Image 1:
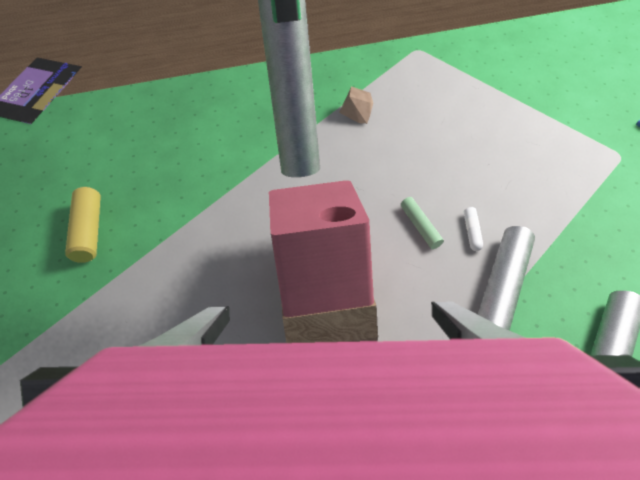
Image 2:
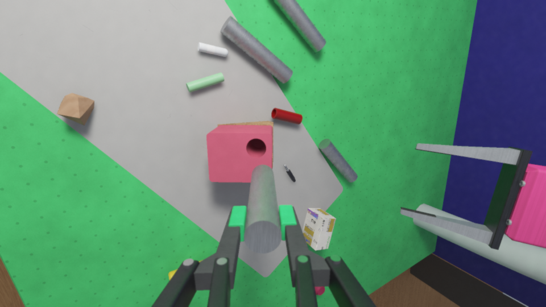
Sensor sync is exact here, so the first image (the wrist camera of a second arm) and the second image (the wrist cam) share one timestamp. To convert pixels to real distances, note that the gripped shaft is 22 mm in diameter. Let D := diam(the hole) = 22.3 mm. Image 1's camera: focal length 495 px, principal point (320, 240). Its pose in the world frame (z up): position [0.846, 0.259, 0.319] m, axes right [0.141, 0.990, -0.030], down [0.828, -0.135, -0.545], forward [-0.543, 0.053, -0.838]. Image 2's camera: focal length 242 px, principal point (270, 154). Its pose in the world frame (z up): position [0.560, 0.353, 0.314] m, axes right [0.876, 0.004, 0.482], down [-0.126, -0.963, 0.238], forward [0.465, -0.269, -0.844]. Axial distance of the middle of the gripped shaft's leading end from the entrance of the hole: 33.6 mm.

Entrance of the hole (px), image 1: (337, 213)
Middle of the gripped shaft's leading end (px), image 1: (300, 169)
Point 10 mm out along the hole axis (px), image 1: (335, 198)
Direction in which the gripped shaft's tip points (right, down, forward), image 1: [0.09, 0.86, 0.50]
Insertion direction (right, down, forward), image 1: [0.10, 0.89, 0.45]
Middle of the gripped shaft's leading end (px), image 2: (262, 175)
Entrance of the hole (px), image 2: (256, 148)
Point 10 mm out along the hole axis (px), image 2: (255, 150)
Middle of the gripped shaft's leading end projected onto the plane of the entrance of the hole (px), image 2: (264, 164)
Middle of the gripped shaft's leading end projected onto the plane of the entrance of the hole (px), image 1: (307, 224)

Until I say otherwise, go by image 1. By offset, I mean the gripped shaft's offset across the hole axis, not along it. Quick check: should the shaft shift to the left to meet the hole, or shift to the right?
It should shift to the right.

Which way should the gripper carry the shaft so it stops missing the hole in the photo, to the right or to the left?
It should carry it to the right.

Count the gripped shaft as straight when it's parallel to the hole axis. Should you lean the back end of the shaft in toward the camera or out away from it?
away

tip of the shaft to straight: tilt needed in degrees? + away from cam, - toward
-3°

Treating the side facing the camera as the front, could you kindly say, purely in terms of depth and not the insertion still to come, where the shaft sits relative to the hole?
In front of it
